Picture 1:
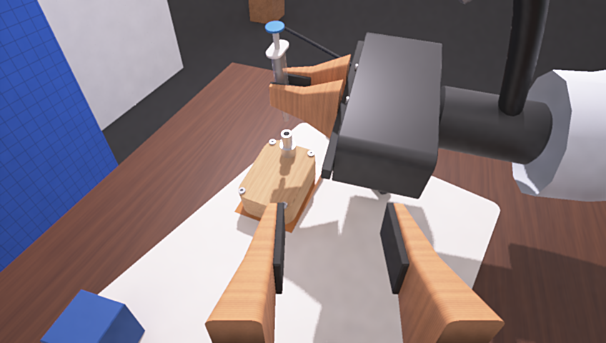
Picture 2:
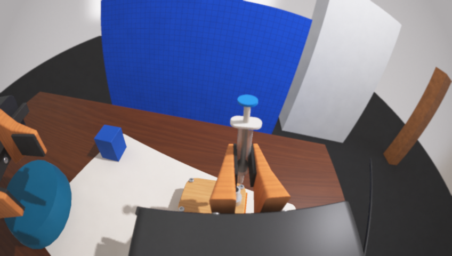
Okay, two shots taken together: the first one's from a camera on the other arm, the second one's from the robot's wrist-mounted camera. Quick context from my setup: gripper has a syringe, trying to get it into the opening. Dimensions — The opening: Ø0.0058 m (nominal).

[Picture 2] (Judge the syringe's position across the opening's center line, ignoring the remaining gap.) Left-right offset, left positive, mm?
-3.6 mm
